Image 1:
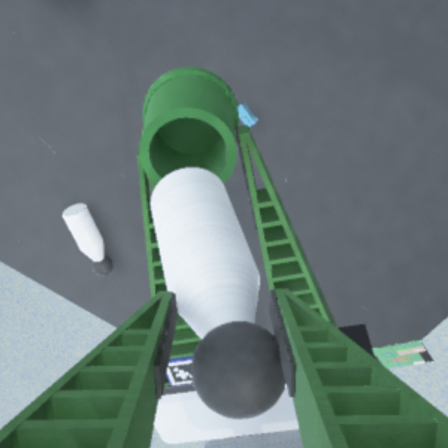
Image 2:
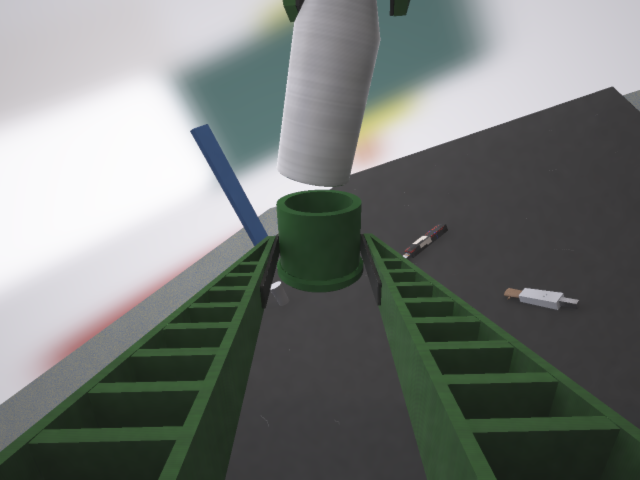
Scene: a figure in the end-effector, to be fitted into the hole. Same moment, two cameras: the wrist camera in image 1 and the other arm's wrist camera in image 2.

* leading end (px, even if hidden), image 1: (188, 201)
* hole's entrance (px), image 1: (188, 155)
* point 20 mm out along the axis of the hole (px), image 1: (185, 190)
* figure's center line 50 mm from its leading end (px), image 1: (223, 316)
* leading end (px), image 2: (312, 174)
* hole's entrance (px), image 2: (318, 201)
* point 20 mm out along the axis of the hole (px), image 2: (317, 144)
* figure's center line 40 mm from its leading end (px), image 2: (337, 31)
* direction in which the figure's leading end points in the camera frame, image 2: [-0.18, 0.88, 0.44]
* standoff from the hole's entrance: 12 mm
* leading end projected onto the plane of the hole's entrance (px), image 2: (314, 209)
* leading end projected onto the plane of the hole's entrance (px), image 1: (190, 180)
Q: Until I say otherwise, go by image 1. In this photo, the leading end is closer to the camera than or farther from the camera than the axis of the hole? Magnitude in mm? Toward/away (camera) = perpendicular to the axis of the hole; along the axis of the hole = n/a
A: farther, 9 mm
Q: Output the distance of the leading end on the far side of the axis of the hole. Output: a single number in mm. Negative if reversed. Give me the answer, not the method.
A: +9
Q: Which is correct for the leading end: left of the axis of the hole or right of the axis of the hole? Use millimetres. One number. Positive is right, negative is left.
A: +1
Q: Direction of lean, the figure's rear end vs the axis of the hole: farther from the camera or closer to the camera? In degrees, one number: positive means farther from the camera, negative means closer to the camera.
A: -1
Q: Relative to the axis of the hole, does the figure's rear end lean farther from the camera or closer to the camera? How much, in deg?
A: closer, 1 degree
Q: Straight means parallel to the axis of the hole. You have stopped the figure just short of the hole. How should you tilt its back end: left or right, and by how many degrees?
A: Left, 11°
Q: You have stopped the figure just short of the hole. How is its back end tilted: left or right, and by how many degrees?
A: Right, 11°
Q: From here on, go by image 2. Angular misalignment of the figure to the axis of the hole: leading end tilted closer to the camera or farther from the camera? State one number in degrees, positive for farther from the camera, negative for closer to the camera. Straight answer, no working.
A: +2
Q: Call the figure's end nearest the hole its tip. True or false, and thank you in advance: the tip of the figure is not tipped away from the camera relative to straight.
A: False
